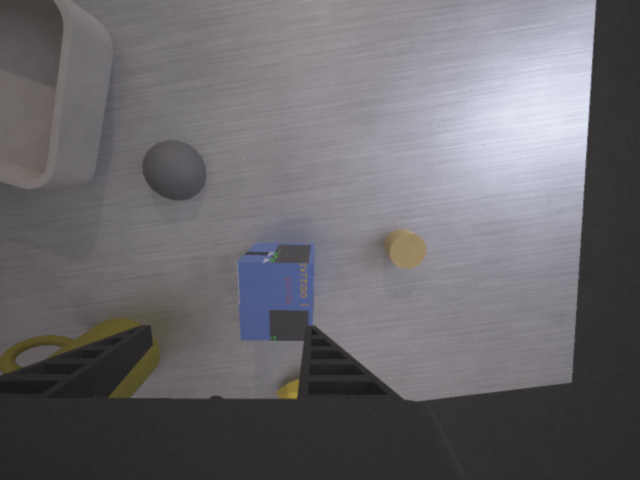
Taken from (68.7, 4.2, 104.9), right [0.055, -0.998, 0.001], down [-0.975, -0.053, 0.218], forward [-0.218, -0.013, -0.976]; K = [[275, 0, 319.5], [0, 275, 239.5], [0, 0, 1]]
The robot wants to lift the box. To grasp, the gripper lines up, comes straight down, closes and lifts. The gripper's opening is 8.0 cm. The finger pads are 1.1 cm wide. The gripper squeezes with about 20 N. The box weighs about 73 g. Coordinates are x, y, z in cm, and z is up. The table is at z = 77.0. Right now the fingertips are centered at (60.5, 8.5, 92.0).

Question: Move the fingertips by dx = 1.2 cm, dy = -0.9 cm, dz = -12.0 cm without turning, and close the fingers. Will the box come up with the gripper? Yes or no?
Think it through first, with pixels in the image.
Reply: Open fingertips: (236, 252) and (322, 252)
Their height above the table: 3.0 cm
Way in: clear.
The fingers overlap it by 3.9 cm from their tips.
Width at the pads: 6.0 cm
Once gripped, the pads press on it head-on.
Weight: about 73 g
Center of mass: (281, 287), 3.4 cm horizontally from the middle of where it's gripped
The pads can hold that.
Answer: Yes

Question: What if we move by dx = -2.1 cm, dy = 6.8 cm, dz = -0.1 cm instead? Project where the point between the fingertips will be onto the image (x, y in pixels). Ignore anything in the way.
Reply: (102, 364)

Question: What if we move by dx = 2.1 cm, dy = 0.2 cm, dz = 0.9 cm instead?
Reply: (217, 305)

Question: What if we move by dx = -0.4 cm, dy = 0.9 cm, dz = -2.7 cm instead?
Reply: (229, 316)

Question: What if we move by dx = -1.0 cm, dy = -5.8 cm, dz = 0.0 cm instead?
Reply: (339, 358)

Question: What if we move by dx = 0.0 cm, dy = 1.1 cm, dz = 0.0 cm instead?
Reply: (207, 334)

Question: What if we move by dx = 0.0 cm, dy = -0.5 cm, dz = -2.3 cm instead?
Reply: (249, 314)

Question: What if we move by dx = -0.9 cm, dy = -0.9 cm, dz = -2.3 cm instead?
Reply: (256, 328)
